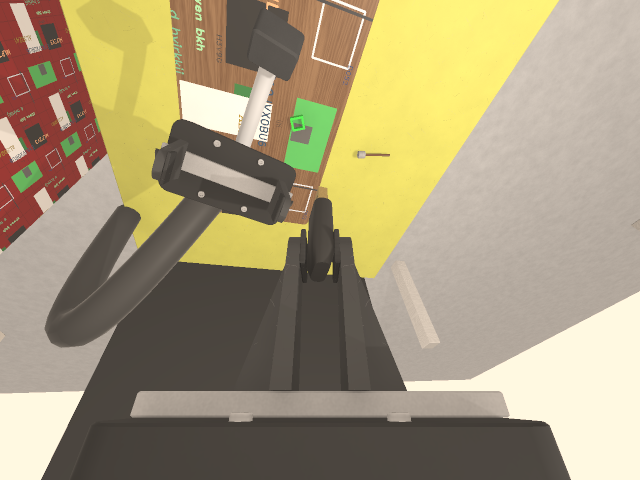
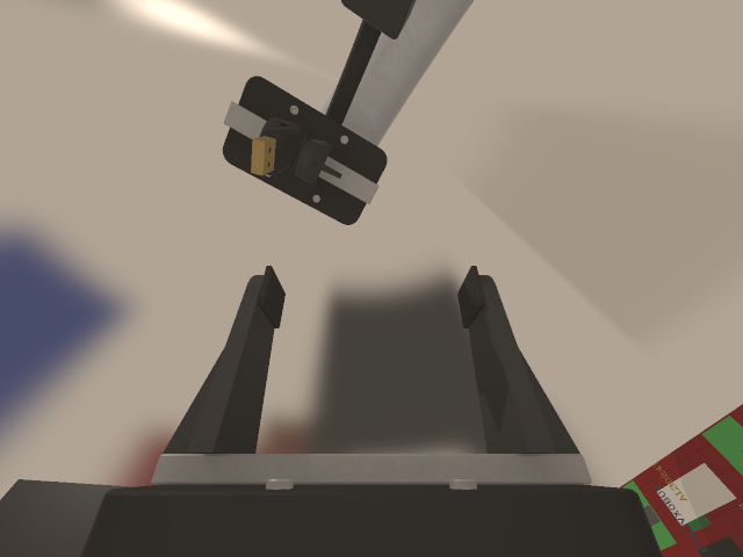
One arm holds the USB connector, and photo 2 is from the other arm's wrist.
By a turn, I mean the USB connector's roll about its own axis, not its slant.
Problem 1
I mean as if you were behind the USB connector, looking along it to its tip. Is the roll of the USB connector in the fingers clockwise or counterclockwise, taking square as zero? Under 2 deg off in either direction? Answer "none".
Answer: clockwise
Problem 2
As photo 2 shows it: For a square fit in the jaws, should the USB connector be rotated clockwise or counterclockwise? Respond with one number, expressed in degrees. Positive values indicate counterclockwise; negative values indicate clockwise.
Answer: -14
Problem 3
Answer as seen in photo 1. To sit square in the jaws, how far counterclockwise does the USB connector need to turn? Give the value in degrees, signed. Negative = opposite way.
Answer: 14
